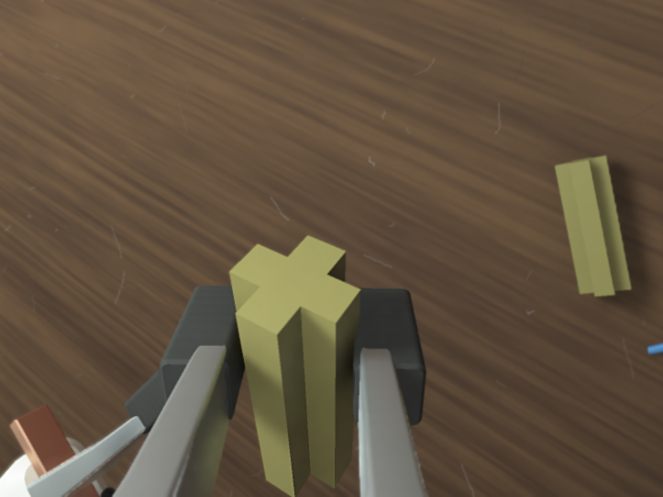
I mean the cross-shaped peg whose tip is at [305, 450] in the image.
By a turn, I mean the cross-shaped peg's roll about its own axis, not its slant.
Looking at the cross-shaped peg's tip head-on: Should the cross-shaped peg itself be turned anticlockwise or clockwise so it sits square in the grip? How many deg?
30° clockwise

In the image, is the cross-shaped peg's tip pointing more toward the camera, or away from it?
Away
